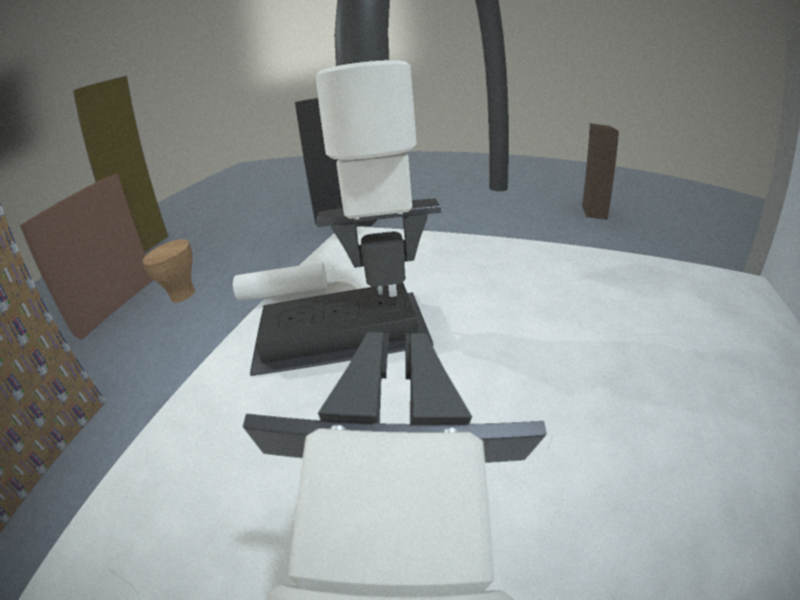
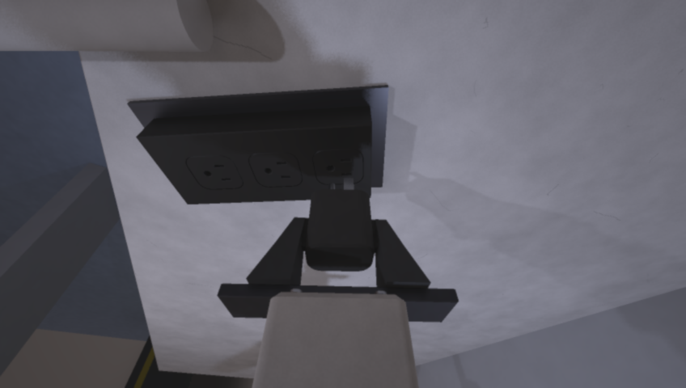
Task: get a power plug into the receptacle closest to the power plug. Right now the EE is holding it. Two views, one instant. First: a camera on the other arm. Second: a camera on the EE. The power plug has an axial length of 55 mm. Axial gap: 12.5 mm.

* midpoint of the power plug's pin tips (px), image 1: (387, 292)
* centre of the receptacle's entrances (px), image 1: (386, 301)
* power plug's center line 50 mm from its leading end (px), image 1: (382, 243)
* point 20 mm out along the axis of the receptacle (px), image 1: (384, 283)
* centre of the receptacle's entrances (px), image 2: (338, 168)
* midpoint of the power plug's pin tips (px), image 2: (340, 185)
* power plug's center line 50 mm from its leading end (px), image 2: (339, 251)
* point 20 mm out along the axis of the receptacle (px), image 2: (338, 188)
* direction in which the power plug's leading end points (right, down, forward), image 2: [0.00, -0.73, 0.68]
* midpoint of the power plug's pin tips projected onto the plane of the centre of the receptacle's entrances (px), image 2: (340, 172)
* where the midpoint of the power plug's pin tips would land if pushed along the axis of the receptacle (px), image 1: (388, 304)
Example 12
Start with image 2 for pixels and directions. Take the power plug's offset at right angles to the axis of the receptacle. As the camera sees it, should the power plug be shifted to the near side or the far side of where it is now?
the near side
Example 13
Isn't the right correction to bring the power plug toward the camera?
Yes
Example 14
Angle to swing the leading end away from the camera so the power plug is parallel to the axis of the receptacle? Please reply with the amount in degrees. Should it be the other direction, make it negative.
0
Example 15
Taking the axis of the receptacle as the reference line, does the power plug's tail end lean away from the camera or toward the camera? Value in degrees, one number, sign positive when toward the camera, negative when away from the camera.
0
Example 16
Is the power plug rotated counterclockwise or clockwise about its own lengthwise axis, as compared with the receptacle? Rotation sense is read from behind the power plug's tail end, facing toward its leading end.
clockwise
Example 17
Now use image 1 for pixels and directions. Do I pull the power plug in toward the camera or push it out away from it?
Push it out away from the camera, 4 mm.
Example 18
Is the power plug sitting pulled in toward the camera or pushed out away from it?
Pulled in toward the camera, 4 mm.
